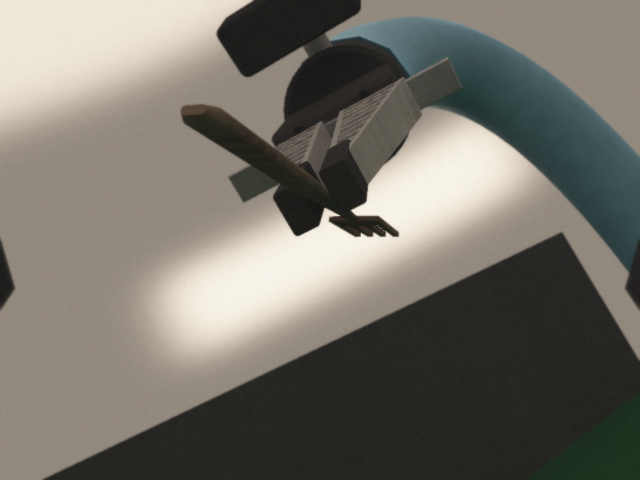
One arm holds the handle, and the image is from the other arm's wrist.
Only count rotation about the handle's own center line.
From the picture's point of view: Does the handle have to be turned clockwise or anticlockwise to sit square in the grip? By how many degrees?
25° anticlockwise

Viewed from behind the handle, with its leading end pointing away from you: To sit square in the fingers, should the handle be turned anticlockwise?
no

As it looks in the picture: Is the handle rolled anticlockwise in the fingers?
no

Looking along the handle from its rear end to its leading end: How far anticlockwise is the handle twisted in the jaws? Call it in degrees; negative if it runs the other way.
25

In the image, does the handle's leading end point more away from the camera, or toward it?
toward
